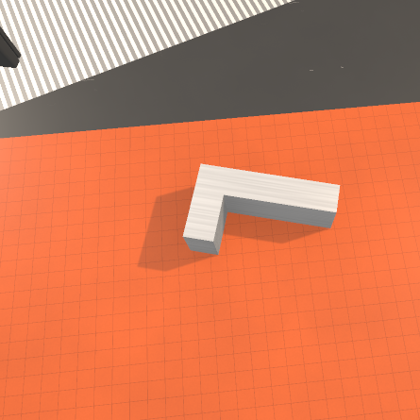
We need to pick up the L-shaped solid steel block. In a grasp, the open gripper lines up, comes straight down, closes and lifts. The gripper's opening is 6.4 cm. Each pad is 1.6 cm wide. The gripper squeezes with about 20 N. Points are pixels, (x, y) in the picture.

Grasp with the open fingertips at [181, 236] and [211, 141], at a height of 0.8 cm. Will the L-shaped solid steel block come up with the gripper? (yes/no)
no
